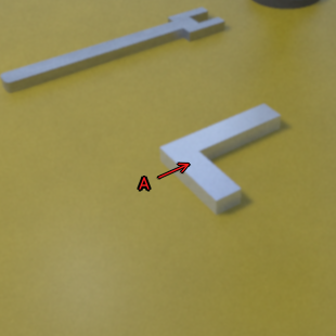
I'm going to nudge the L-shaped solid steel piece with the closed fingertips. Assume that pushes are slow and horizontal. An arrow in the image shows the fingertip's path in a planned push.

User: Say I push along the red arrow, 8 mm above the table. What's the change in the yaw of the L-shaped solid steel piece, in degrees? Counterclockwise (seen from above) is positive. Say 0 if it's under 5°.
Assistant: 0
